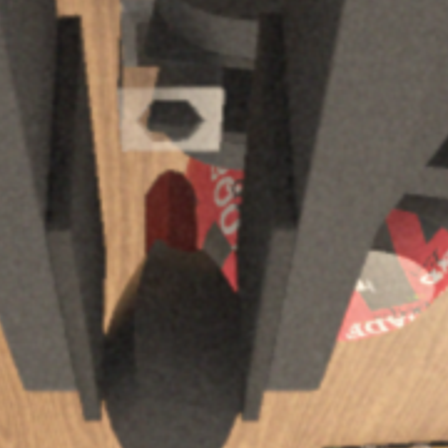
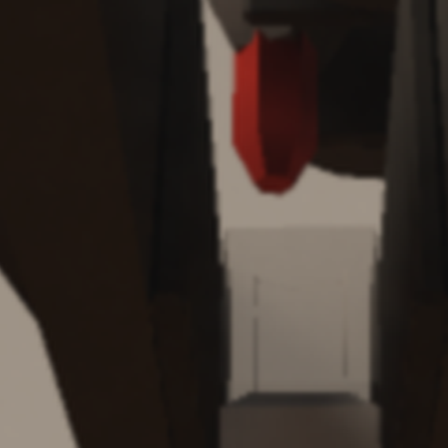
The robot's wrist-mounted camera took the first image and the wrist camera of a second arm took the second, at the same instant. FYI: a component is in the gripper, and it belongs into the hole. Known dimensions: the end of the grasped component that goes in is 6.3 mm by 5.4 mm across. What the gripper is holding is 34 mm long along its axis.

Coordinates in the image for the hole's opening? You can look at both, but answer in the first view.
[170, 120]
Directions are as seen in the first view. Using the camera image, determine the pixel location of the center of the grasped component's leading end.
[171, 177]
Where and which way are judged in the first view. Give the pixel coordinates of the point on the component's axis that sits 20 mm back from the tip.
[173, 338]
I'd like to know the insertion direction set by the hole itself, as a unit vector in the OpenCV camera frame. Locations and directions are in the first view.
[0.01, -0.90, 0.44]
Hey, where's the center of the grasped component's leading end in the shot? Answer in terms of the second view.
[273, 185]
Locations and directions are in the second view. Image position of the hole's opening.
[300, 265]
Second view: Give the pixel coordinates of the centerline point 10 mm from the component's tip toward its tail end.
[275, 64]
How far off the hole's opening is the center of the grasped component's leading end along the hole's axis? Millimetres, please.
6.3 mm
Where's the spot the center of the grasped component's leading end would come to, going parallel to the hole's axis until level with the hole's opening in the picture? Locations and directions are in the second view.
[273, 265]
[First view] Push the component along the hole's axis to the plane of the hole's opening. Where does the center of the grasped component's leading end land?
[171, 132]
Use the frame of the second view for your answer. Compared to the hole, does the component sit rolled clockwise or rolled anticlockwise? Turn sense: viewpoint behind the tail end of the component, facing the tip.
Clockwise
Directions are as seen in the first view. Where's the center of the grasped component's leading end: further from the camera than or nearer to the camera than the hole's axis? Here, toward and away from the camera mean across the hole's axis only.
Further
